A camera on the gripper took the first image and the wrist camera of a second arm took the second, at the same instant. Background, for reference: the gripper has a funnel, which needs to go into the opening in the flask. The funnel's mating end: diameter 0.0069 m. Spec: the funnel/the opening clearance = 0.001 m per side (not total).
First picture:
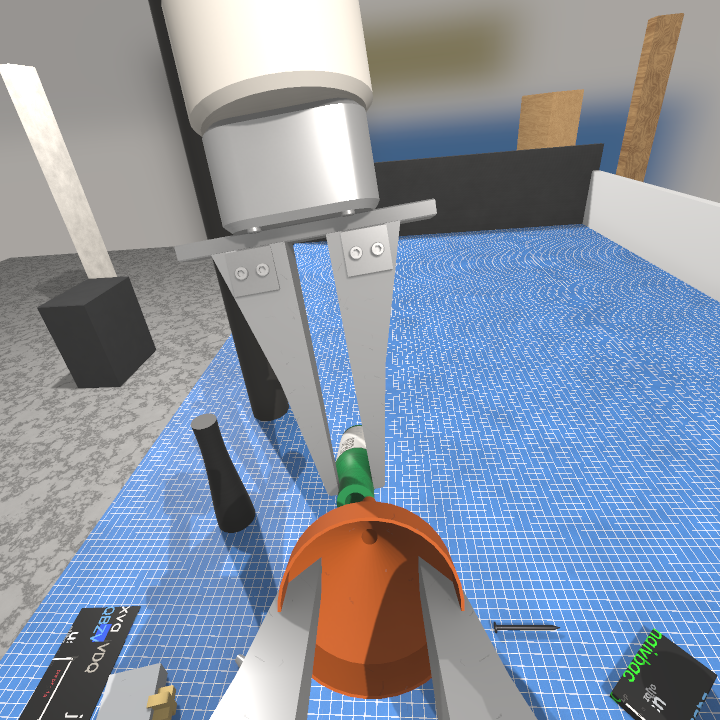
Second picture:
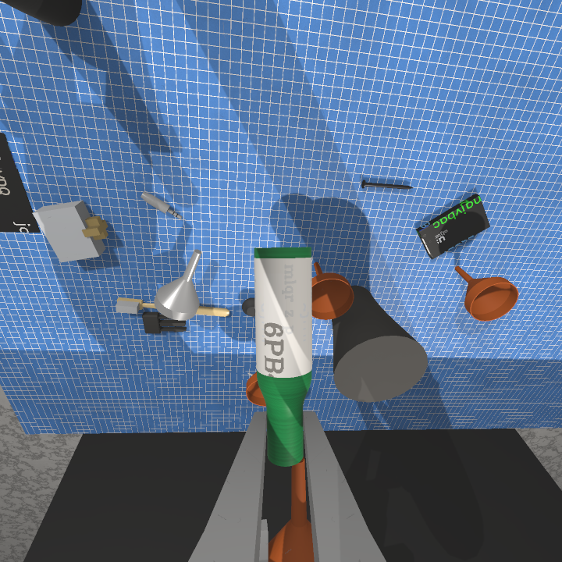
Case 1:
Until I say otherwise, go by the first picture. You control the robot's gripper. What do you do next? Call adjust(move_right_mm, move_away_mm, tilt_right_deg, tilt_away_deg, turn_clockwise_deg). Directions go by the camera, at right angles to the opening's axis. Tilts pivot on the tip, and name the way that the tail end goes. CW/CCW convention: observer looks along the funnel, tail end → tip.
adjust(-5.5, 1.1, 0, 1, 0)
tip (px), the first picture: [369, 503]
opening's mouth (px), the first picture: [355, 503]
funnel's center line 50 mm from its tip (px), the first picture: [370, 572]
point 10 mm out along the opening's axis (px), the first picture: [354, 513]
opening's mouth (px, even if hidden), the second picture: [285, 454]
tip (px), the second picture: [298, 458]
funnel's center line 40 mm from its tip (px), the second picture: [299, 544]
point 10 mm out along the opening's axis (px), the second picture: [285, 476]
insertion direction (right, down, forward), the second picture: [-0.01, -0.99, -0.10]
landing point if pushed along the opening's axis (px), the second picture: [298, 454]
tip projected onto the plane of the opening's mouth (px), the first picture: [369, 500]
